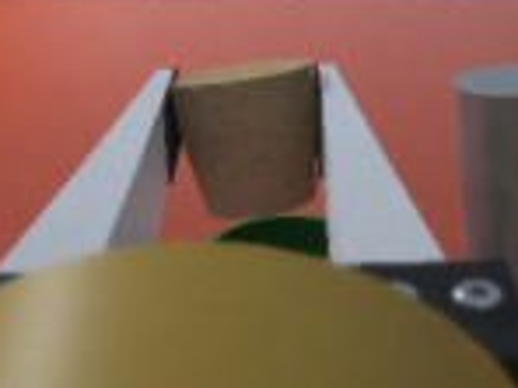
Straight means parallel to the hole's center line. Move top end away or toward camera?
toward

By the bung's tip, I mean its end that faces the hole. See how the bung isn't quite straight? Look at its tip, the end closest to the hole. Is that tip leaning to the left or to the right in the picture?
Right

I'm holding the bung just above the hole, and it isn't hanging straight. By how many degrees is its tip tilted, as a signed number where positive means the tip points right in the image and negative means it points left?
3°

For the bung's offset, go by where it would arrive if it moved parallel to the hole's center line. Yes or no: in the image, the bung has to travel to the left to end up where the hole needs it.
No

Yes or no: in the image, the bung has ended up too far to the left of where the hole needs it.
Yes
